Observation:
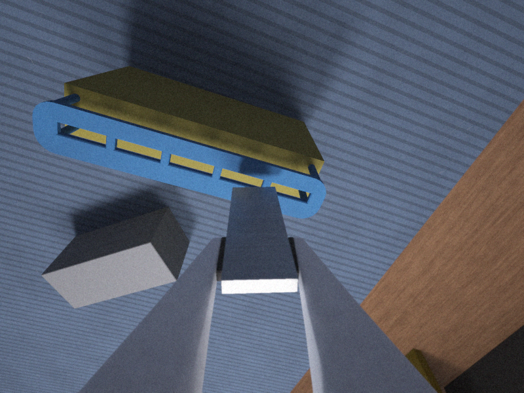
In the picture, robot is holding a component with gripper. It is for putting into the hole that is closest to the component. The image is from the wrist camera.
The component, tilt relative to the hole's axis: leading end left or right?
Left
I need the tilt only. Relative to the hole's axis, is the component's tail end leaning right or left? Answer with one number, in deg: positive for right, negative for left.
2
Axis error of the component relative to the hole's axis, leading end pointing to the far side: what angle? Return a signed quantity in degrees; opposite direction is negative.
7
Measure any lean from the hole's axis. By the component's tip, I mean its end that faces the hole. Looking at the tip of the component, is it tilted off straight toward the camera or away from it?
Away
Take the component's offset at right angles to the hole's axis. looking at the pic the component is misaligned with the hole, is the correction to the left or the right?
to the left
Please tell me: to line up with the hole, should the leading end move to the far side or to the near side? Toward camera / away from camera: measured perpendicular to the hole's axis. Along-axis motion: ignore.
Near side
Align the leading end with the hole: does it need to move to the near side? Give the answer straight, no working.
Yes
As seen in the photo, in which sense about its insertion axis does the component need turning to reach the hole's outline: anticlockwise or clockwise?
clockwise
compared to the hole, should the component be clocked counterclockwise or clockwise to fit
clockwise
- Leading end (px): (253, 191)
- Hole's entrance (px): (241, 179)
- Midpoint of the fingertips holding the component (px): (257, 241)
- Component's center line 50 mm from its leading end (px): (256, 238)
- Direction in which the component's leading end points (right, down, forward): [-0.04, -0.39, 0.92]
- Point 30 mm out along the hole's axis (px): (239, 206)
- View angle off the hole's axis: 27°
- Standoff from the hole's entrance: 10.2 mm
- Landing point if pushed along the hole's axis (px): (254, 182)
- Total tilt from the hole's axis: 7°
